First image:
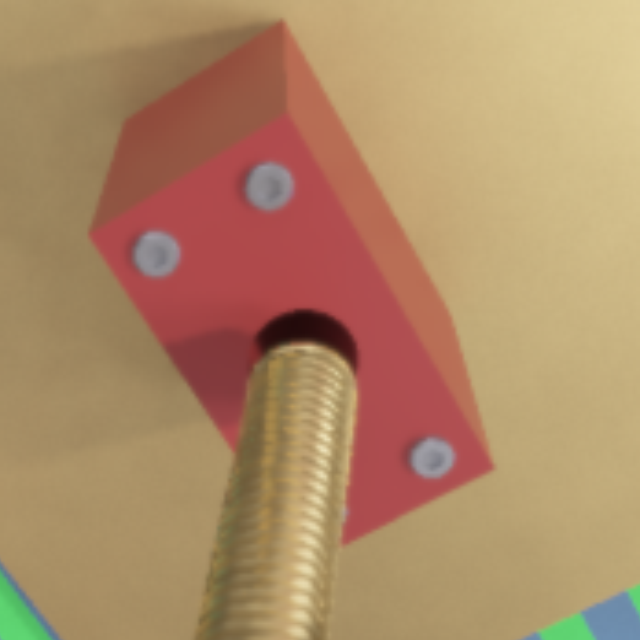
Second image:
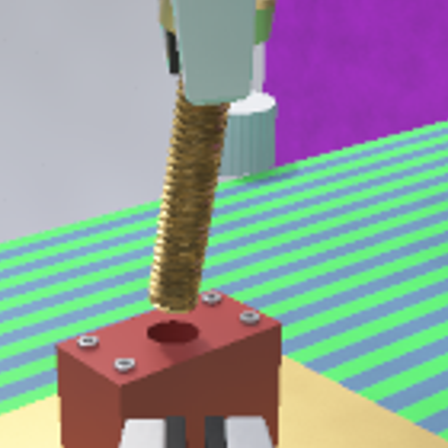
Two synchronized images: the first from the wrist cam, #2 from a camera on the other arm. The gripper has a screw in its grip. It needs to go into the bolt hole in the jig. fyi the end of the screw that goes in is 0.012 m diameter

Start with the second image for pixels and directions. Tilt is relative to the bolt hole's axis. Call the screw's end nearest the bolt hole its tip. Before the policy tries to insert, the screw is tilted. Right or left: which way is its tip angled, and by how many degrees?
Left, 8 degrees
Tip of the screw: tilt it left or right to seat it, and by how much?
Right by 8°
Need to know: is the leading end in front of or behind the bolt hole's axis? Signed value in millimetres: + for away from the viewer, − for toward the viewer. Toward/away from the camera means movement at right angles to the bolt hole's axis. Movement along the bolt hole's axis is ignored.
-0.1
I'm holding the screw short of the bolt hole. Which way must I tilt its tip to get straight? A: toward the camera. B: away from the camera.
A
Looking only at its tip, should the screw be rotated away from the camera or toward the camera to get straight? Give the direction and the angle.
Toward the camera, 5°
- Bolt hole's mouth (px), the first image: (303, 361)
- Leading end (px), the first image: (303, 389)
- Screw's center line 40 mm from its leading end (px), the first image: (264, 622)
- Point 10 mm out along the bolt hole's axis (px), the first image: (305, 397)
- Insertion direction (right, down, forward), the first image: [0.04, -0.51, 0.86]
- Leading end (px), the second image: (172, 302)
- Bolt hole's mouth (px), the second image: (173, 332)
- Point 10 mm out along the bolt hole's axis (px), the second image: (172, 293)
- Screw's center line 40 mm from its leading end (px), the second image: (197, 140)
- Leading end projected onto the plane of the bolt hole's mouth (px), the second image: (172, 332)
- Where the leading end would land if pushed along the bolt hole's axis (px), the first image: (302, 361)
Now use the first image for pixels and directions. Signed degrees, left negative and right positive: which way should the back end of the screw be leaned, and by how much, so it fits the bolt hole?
+6°
